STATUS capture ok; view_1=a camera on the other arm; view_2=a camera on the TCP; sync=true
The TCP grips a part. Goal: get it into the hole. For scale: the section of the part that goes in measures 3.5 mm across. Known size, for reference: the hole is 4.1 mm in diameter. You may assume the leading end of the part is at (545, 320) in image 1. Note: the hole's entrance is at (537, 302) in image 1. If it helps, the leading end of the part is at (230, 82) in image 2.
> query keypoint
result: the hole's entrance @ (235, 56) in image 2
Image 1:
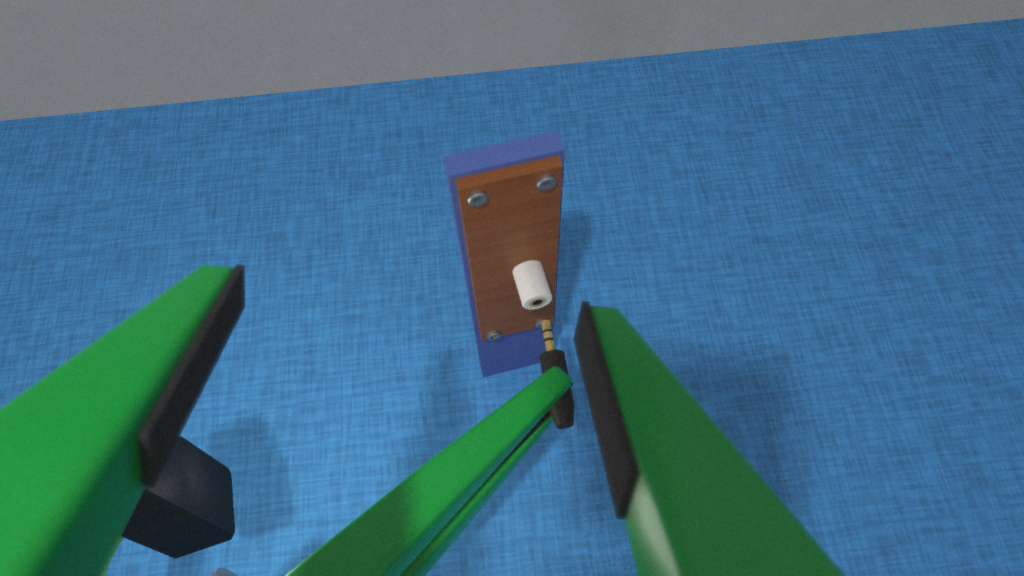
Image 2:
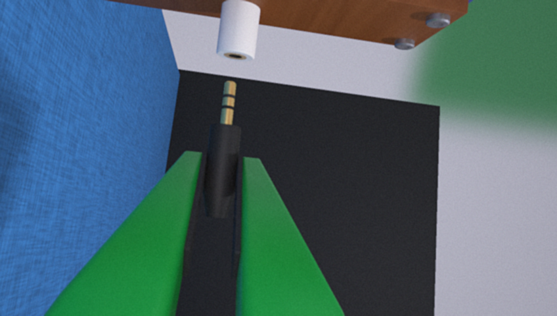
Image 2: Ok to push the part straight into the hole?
Not yet. Swing the part's back end 6° farther from the camera, pivoting on its tip. Move the part 0.7 mm closer to the camera. Then guide it straight in.
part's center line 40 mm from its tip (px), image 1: (564, 423)
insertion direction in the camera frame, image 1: [-0.25, -0.85, 0.45]
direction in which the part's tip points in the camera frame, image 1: [-0.15, -0.87, 0.48]
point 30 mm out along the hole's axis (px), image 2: (223, 154)
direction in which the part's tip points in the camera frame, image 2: [0.09, -0.99, 0.15]
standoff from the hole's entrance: 7.9 mm
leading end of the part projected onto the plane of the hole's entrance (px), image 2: (233, 56)
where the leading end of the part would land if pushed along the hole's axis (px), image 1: (539, 302)
